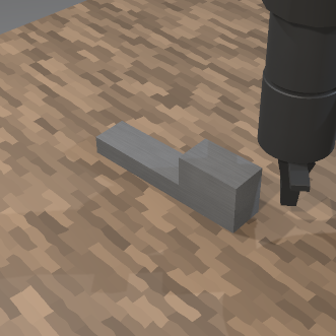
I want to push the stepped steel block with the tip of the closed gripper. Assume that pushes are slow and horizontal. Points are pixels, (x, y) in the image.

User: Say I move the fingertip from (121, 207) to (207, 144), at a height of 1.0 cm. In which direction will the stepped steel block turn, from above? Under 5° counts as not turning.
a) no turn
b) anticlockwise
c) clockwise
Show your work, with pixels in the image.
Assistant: In the image, it goes mostly right.
The center of mass is at (189, 174). Projected to the push's height, it's at (189, 180).
The push's line passes above the center of mass.
Pushing right, above the center of mass, turns it clockwise.
Answer: c
